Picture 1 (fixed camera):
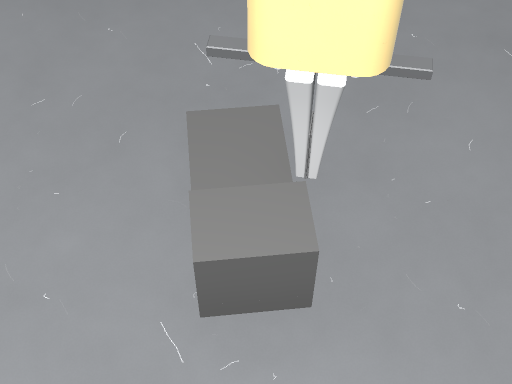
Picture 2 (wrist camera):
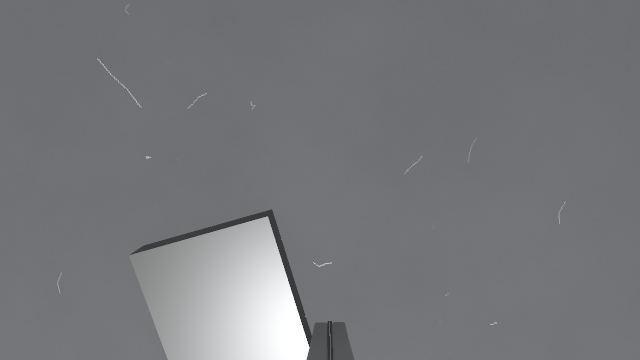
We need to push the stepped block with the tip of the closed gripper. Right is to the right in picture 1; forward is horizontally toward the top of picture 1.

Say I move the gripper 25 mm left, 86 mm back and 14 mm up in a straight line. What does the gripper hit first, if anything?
The stepped block
